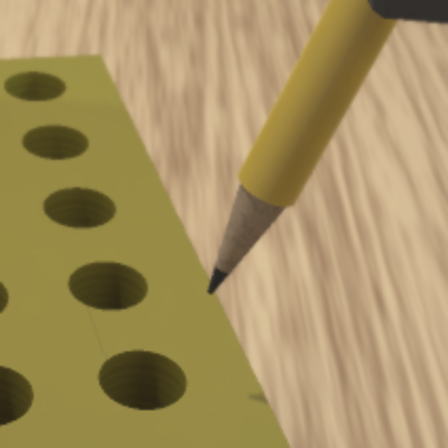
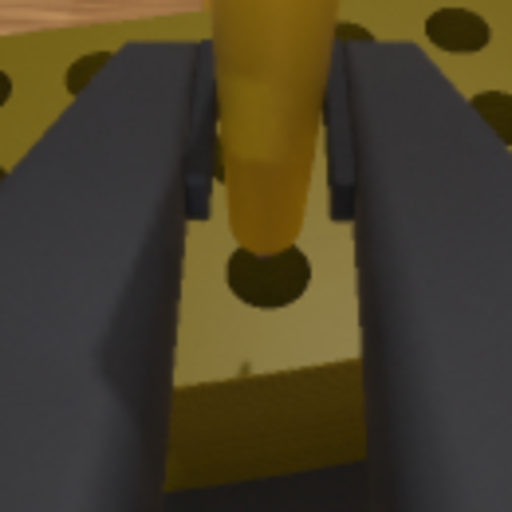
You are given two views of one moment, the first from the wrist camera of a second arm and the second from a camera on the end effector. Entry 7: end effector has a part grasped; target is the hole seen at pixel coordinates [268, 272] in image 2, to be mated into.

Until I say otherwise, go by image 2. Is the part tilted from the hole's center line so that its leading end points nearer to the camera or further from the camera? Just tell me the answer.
Further

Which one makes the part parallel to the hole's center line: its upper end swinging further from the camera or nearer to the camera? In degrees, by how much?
Further, 18°

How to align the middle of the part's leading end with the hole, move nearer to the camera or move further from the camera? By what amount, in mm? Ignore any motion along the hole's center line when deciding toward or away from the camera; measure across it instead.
Further, 8.8 mm

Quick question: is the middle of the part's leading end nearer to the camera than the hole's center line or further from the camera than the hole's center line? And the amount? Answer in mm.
Nearer, 8.8 mm
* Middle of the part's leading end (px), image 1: (210, 292)
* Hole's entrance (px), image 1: (142, 379)
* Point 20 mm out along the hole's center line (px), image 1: (152, 279)
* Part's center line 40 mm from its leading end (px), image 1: (328, 75)
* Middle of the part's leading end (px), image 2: (264, 258)
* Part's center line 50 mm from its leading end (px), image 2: (269, 131)
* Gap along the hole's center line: 18.5 mm
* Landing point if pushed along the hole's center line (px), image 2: (263, 318)
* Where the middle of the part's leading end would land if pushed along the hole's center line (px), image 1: (197, 383)

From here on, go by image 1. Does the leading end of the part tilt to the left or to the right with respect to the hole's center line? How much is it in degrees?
Left, 18°

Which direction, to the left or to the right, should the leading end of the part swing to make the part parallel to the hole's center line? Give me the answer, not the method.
Right

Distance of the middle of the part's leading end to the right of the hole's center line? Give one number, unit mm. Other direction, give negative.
8.8

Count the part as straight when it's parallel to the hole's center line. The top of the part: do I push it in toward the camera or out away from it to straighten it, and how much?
In toward the camera, 3 degrees

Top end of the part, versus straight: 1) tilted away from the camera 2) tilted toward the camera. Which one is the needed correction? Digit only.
2
